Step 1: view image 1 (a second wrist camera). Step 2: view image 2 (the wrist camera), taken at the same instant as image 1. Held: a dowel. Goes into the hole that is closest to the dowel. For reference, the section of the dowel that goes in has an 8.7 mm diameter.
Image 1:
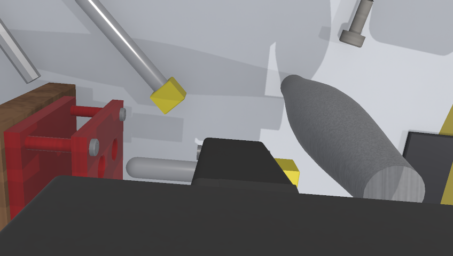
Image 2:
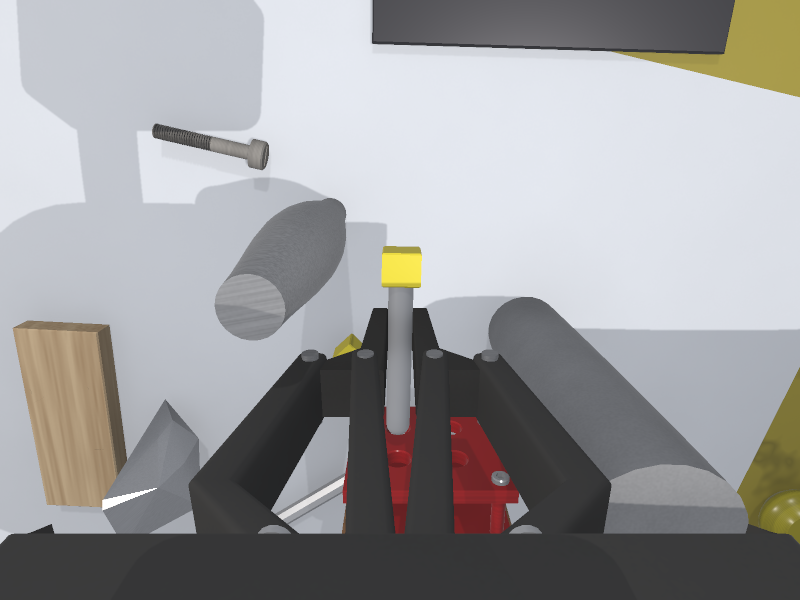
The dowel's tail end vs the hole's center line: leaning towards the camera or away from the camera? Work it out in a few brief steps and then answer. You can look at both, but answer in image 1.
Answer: If it were straight, the dowel would be seen about 79° from end-on
It's seen about 81° from end-on
Its tail end leans 81 - 79 = 2° away from the camera, so its tip points towards the camera
So: away

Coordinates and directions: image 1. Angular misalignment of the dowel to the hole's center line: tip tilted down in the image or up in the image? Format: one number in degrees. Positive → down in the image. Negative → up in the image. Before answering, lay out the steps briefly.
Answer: Tip at (126, 166)
50 mm back along its center line: (247, 176)
If it were straight, that would be at (247, 174)
The difference has a component of 1.1 px down in the image
At about 2.41 px/mm, that's 1.1 / 2.41 = 0.5 mm
Its tail end leans asin(0.5 / 50) = 1° that way, so its tip points up in the image
So: -1

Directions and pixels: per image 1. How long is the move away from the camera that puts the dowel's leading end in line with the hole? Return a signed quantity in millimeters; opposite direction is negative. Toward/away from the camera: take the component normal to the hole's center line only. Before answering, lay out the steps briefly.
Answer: Image 1: tip at (126, 166), hole at (101, 167)
Image 2: tip at (397, 433), hole at (397, 458)
Let g be the gap along the axis, d the offset away from image 1's camera, and s the offset downward in image 1
s ≈ -1.1 mm
In image 1 it looks 9.5 mm out along the axis: 0.97 g + 0.24 d = 9.5
In image 2 it looks 0.1 mm across the axis (right is positive): 0.4 d + 0.91 s = 0.1
Solving: g = 9.1 mm, d = 2.8 mm
So: -2.8
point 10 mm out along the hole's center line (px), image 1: (126, 169)
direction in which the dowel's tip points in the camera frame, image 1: [-0.99, -0.09, -0.08]
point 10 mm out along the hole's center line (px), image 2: (397, 435)
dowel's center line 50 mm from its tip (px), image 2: (400, 306)
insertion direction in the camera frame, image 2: [0.00, 0.95, 0.31]
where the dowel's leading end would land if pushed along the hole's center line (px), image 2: (397, 453)
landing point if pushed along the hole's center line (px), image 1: (103, 165)

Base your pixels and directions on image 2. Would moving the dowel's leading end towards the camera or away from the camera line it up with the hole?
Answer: towards

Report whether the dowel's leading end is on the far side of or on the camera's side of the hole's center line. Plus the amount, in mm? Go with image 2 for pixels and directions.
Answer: far side, 2.9 mm

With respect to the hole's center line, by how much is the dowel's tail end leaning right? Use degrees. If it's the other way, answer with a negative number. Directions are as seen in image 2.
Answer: 1
